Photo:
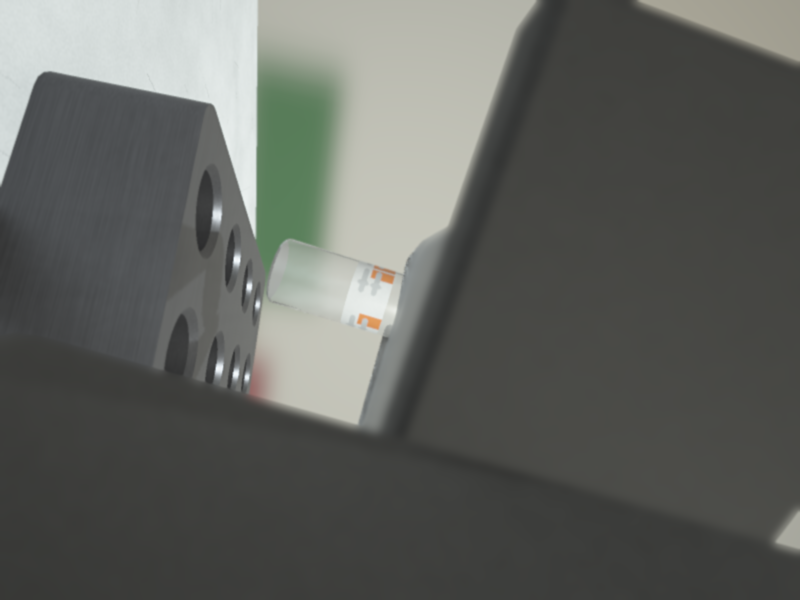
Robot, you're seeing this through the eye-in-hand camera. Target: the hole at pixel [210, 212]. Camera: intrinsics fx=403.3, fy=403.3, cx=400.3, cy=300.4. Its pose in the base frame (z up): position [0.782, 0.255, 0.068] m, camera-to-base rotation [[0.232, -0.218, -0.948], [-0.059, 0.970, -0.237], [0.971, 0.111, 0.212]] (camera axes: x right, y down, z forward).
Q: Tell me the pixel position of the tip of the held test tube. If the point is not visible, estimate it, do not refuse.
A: (278, 269)
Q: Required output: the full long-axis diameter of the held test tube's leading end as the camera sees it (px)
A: 60
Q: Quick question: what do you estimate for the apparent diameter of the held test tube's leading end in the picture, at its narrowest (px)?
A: 15
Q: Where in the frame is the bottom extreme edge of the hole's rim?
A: (206, 252)
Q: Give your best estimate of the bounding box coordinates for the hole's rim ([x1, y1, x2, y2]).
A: [197, 171, 220, 252]
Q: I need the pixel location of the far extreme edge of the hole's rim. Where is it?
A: (219, 215)
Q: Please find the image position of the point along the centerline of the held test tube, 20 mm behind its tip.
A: (337, 287)
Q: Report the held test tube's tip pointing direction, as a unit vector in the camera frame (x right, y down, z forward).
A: [-0.95, -0.29, -0.07]
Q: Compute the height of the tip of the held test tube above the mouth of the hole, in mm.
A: 19.6
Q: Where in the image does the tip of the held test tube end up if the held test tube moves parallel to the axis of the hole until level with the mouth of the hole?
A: (213, 261)
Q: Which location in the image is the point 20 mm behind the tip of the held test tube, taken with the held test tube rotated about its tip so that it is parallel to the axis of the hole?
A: (339, 277)
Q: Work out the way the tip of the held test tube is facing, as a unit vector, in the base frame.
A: [-0.09, -0.21, -0.97]
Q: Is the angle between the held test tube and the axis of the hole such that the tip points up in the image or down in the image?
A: up
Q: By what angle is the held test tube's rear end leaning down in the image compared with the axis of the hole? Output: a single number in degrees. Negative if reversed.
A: 9.6
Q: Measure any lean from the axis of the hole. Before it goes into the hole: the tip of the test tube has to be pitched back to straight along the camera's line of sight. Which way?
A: Toward the lens
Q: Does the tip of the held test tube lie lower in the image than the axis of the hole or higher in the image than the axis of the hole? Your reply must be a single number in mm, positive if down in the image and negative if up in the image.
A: 14.6
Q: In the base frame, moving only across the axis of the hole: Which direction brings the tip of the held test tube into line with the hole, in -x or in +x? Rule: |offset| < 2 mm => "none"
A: +x
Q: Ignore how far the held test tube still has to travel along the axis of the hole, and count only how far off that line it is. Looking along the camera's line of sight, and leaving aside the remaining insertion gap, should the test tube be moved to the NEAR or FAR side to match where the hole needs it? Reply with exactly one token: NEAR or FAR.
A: NEAR
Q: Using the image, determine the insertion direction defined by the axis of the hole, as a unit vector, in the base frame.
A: [0.00, 0.00, -1.00]
